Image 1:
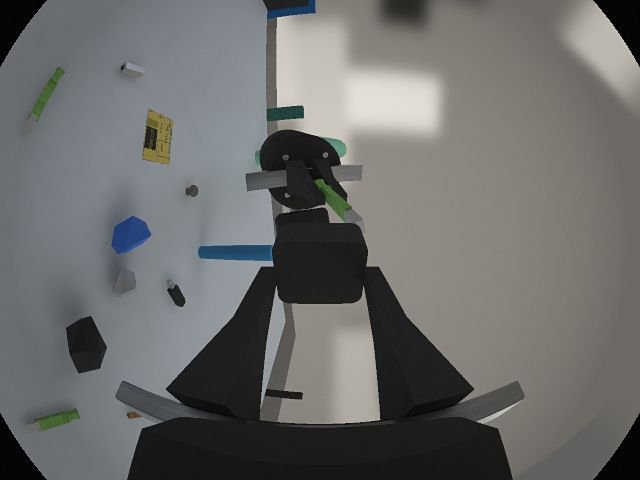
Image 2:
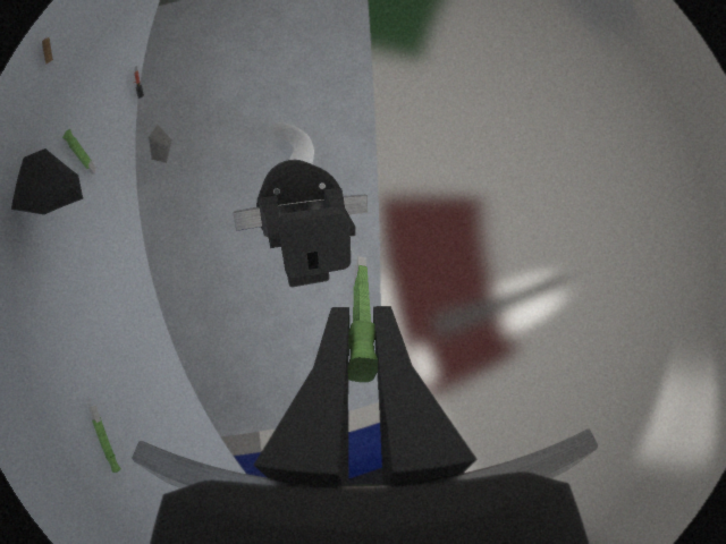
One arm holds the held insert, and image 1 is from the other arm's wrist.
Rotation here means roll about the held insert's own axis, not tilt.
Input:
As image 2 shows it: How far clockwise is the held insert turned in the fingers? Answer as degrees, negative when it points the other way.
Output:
15
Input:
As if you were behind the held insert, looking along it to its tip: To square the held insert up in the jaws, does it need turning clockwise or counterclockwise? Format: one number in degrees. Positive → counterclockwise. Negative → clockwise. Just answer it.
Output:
15
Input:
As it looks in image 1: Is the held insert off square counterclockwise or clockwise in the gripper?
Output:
counterclockwise
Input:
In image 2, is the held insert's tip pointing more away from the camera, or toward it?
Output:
away
